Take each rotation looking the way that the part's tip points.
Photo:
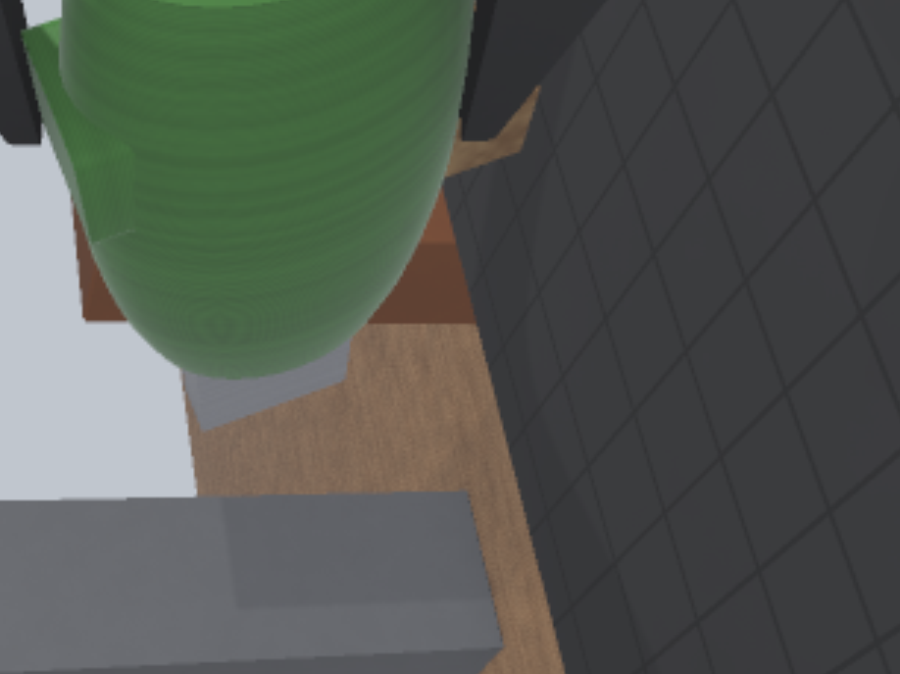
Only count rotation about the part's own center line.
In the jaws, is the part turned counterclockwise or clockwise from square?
counterclockwise
